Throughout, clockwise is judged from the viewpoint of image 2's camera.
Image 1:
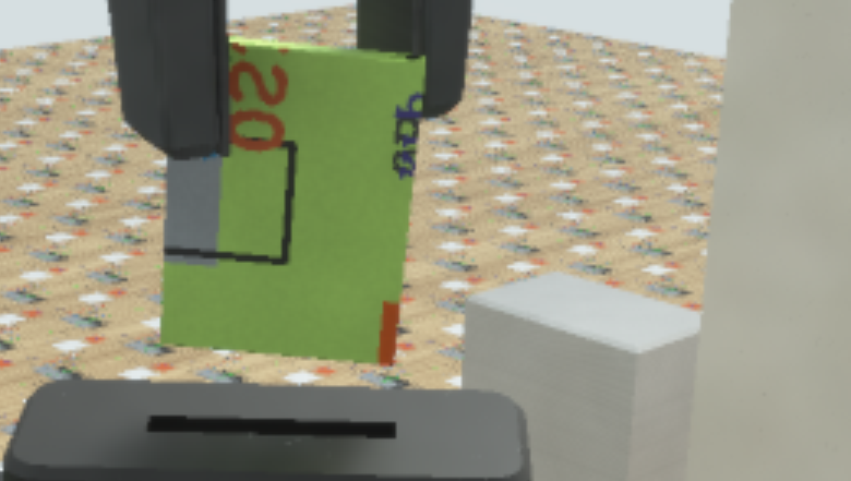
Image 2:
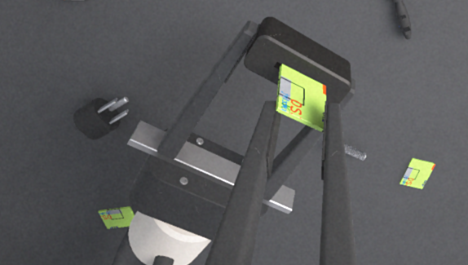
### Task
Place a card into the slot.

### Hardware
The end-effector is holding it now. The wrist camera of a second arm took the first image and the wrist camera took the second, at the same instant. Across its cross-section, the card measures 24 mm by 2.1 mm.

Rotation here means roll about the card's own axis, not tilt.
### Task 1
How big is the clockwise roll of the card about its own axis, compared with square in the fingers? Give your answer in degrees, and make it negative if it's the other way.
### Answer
32
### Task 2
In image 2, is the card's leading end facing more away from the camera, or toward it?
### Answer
Away
